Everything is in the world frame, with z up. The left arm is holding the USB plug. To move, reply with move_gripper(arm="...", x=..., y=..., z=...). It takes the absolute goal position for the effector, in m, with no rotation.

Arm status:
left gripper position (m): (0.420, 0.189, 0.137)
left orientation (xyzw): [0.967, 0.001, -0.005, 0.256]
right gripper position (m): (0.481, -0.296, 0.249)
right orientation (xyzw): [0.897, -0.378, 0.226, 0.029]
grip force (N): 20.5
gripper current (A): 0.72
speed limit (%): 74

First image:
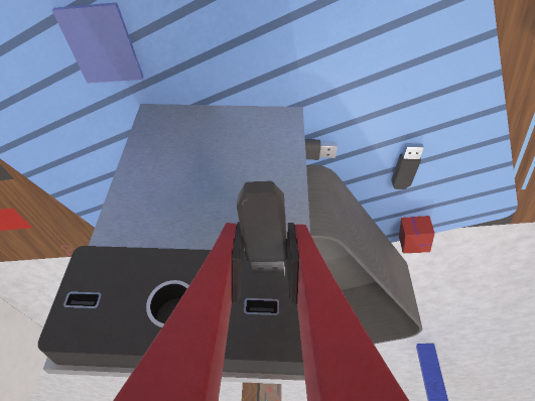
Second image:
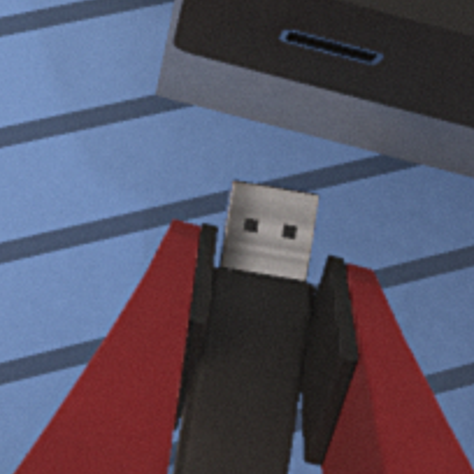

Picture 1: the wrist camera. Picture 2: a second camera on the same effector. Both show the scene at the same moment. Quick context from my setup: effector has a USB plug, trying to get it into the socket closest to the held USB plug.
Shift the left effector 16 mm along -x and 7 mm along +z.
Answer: move_gripper(arm="left", x=0.404, y=0.189, z=0.144)
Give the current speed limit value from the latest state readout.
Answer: 74%
